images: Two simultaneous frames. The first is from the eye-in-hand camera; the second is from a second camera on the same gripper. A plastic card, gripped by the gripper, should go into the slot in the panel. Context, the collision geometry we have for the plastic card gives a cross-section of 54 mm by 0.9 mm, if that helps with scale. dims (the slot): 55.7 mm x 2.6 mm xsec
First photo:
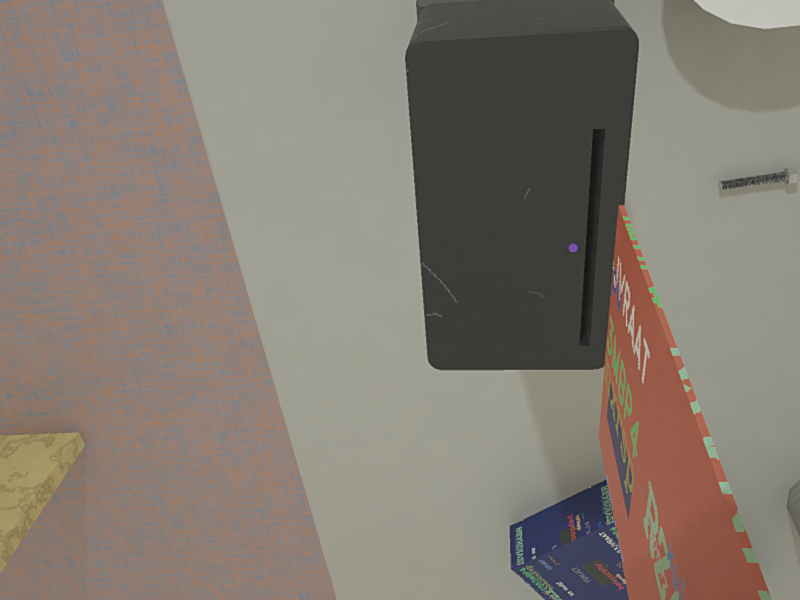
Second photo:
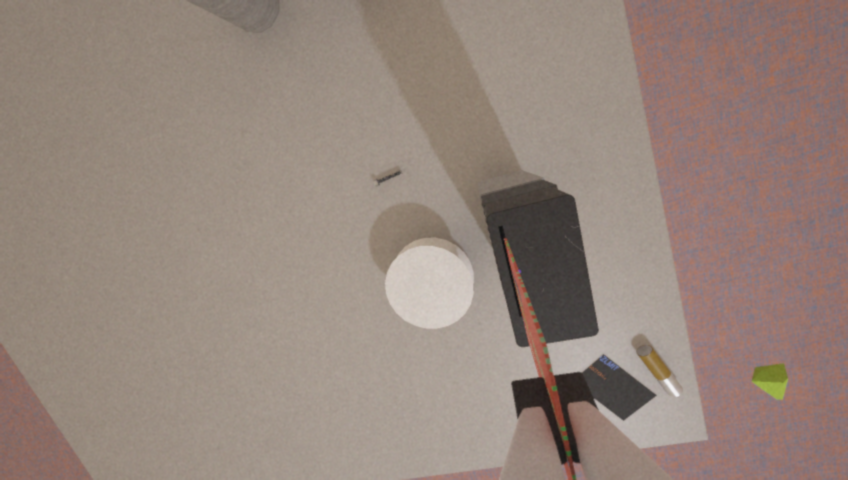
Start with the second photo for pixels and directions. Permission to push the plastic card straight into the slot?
No. Shift the plastic card 2.0 mm away from the camera. Then slide it straight in.
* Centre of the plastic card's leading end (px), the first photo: [609, 332]
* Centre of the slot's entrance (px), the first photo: [591, 247]
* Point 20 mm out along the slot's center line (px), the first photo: [602, 292]
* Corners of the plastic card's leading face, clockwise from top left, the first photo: [617, 212], [623, 211], [603, 430], [598, 430]
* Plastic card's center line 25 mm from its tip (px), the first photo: [630, 416]
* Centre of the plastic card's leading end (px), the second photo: [518, 292]
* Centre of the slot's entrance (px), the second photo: [511, 272]
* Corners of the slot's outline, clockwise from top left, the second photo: [498, 226], [502, 225], [524, 316], [519, 317]
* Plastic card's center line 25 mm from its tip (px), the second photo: [526, 318]
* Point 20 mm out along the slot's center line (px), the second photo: [515, 286]
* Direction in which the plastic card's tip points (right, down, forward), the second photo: [0.15, -0.25, 0.96]
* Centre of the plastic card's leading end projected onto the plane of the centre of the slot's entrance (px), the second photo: [510, 269]
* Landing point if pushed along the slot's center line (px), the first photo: [590, 254]
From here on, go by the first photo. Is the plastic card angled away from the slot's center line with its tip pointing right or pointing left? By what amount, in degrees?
0°
